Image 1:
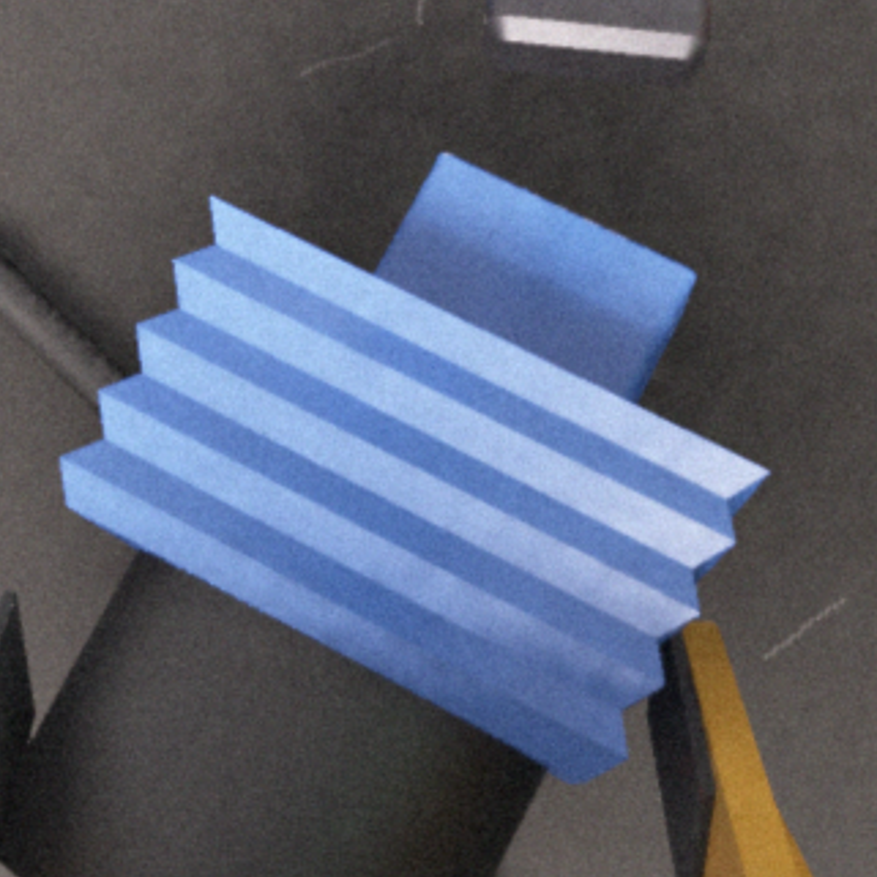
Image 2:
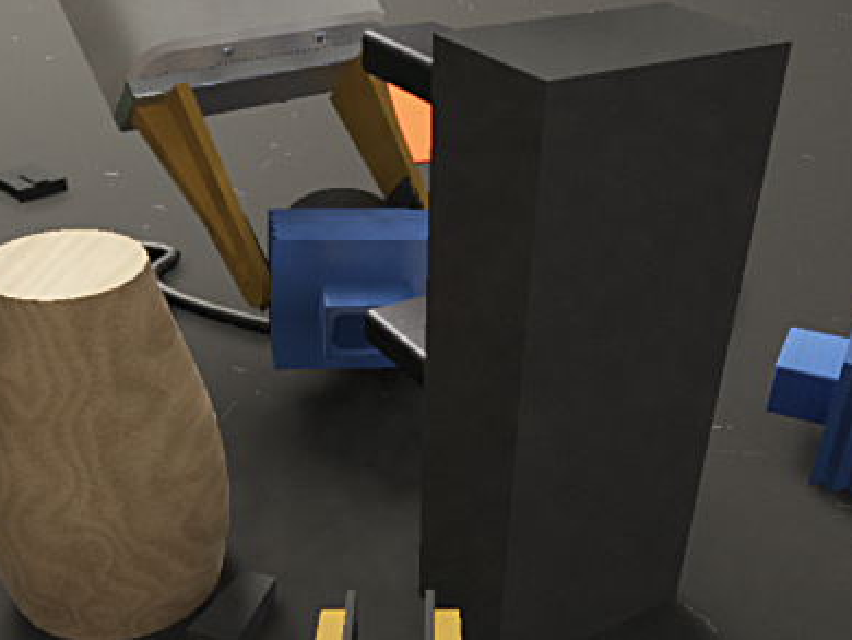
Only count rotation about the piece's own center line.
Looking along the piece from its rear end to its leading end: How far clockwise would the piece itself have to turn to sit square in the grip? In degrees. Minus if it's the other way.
4.1
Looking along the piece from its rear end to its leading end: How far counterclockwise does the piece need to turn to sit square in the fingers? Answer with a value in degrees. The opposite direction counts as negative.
-4.1
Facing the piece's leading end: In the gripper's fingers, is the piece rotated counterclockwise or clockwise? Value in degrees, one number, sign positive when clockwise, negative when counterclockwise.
4.1
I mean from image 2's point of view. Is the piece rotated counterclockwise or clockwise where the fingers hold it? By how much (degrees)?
4.1° clockwise
